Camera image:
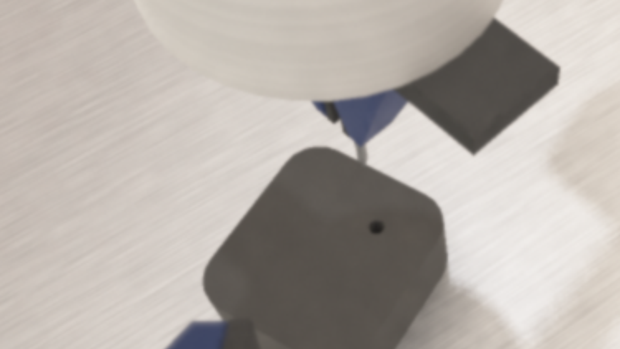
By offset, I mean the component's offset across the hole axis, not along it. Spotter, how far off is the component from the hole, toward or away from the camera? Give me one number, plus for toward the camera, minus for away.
-4.3 mm
